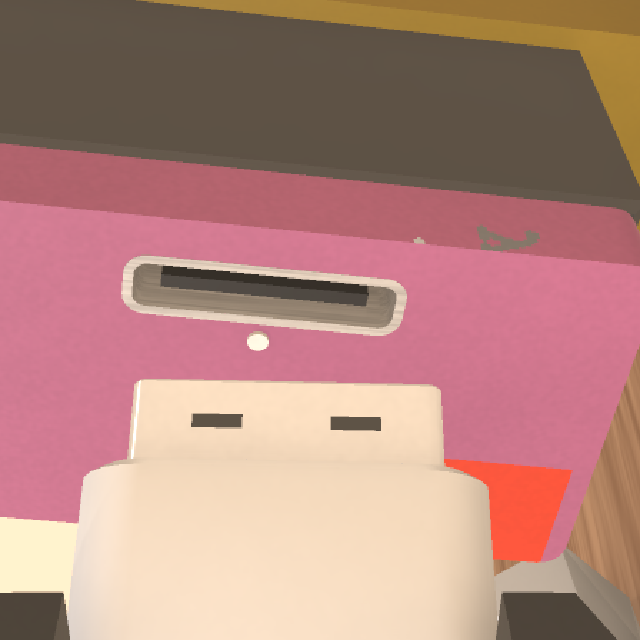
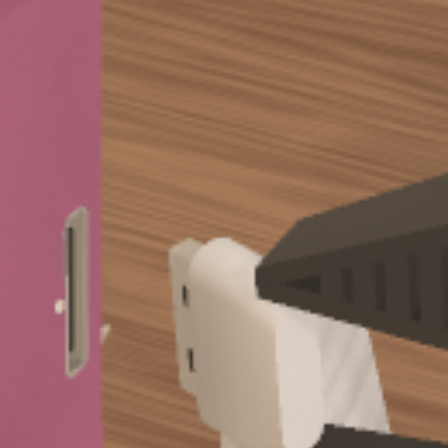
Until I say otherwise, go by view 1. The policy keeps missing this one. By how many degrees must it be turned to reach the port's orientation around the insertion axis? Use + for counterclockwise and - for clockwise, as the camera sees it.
-7°
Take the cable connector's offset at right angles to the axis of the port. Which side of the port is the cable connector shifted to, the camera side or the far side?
The camera side, 3.5 mm.
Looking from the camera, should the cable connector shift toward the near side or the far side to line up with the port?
Far side
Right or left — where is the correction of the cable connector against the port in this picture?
Left
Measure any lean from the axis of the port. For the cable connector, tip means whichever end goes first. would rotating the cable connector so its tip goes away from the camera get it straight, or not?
yes
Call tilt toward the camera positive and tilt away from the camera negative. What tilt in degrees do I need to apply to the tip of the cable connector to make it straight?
-24°
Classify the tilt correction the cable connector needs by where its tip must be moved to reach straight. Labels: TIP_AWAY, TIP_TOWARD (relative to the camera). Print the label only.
TIP_AWAY
